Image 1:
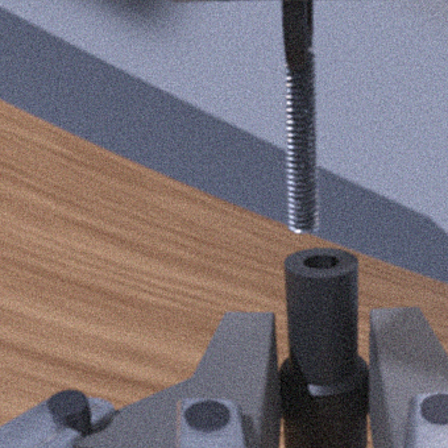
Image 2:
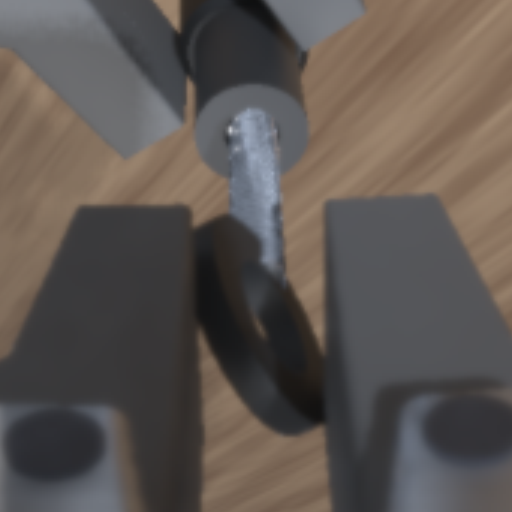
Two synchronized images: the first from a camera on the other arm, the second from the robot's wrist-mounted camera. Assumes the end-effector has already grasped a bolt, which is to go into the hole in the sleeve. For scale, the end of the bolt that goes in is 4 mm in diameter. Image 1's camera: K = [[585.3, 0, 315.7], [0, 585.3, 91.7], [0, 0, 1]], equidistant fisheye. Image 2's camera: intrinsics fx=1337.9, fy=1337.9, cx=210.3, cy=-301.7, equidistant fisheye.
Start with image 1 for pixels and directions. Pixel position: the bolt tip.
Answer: (303, 228)
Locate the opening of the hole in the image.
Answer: (321, 261)
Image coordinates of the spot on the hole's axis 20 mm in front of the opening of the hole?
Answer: (317, 117)
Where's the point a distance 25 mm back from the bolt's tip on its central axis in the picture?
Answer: (299, 29)
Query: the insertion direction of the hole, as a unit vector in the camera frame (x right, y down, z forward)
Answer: [0.03, 0.99, 0.13]
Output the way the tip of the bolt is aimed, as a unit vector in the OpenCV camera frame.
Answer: [0.01, 0.99, 0.16]
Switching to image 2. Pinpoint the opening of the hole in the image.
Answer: (251, 134)
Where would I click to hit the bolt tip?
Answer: (253, 129)
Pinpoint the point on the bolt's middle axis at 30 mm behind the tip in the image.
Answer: (259, 344)
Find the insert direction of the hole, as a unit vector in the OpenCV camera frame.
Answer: [-0.01, -0.18, 0.98]
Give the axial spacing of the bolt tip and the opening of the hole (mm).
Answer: 6.3 mm
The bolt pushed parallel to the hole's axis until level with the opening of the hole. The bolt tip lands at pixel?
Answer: (249, 94)
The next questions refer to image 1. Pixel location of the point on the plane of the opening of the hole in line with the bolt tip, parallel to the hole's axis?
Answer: (304, 273)
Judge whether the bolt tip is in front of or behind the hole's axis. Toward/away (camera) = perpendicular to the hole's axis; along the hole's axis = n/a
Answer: In front
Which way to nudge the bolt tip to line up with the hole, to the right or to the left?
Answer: Right
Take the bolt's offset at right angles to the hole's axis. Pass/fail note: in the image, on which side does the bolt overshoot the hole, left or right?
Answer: Left
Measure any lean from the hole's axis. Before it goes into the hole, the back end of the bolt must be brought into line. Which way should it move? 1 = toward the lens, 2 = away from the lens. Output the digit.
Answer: 2
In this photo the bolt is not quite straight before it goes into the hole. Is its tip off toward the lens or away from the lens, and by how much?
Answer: Away from the lens, 2°
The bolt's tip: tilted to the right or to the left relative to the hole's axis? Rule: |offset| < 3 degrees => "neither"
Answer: neither
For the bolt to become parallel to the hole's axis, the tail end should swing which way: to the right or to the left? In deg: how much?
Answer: Left, 1 degree
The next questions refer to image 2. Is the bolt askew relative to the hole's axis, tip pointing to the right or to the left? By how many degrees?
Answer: Right, 2 degrees
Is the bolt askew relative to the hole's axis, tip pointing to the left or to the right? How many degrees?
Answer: Right, 2 degrees
